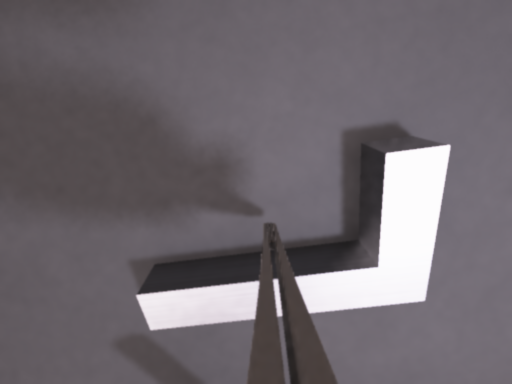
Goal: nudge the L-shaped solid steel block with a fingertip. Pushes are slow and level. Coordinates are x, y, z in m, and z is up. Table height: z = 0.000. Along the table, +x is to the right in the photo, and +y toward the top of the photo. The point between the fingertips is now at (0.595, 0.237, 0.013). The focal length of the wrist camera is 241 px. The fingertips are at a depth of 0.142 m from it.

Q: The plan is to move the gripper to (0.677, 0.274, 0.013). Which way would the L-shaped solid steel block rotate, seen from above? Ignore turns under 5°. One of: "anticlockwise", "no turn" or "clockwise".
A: clockwise

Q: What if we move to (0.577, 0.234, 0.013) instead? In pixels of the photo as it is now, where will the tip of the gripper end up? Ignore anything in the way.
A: (237, 231)

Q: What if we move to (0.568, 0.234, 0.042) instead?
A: (216, 263)
